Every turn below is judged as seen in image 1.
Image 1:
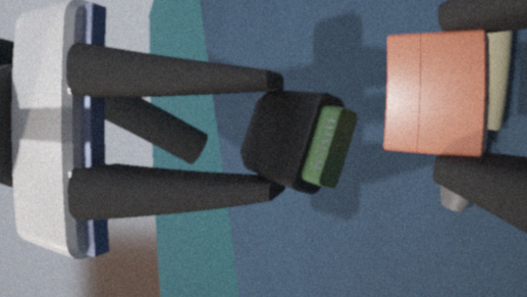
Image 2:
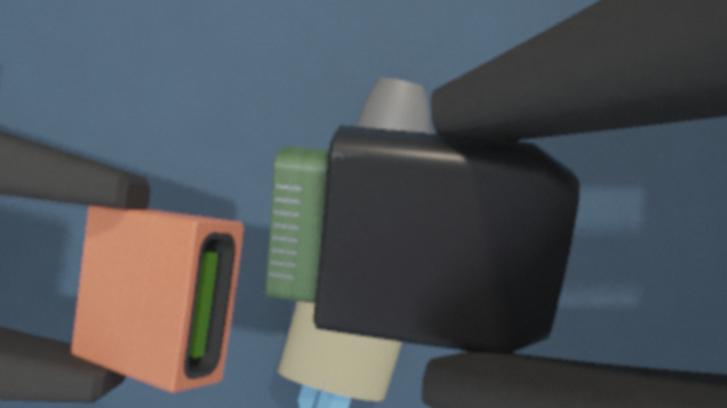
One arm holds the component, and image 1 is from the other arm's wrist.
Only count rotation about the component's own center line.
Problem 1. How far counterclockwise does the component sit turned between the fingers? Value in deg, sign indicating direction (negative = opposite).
-19.8

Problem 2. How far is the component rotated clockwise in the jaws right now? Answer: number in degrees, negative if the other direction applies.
19.8
